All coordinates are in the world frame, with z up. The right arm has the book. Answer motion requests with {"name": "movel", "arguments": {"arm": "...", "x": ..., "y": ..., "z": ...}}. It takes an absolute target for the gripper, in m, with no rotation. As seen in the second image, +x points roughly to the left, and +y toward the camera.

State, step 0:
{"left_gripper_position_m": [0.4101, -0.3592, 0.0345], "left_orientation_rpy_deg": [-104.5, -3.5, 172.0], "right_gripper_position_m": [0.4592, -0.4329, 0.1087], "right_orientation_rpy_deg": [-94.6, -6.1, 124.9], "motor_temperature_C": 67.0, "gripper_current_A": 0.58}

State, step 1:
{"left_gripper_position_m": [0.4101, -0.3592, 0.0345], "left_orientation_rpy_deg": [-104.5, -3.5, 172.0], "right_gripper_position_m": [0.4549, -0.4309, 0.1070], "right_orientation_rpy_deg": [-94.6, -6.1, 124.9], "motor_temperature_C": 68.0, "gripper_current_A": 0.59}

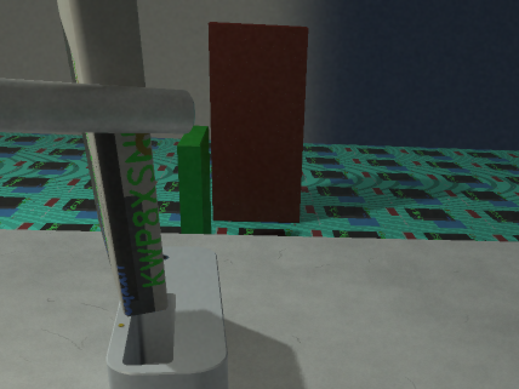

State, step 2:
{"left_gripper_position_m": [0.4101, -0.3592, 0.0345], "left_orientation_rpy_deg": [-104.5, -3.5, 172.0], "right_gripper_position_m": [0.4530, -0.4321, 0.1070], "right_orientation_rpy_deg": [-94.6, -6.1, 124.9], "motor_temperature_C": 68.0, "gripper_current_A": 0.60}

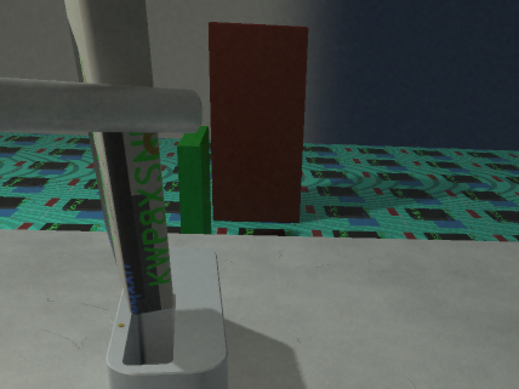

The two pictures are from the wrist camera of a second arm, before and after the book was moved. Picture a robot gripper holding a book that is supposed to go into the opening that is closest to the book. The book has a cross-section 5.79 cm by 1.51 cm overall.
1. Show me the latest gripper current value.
0.60 A
